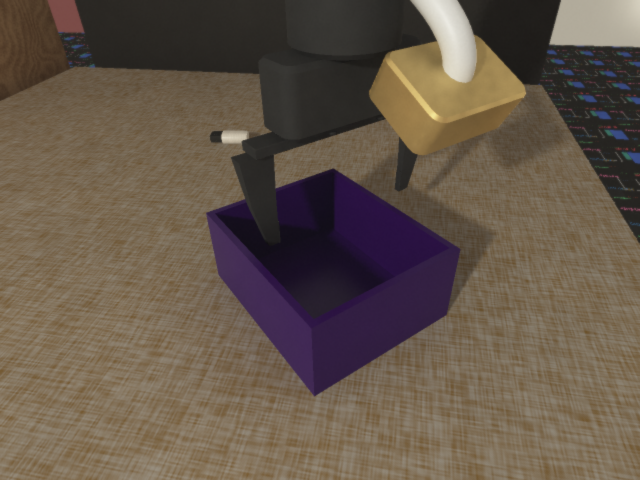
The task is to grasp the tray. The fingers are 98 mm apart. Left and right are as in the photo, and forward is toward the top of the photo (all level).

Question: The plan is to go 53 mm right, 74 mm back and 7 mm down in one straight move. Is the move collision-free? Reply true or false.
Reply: false
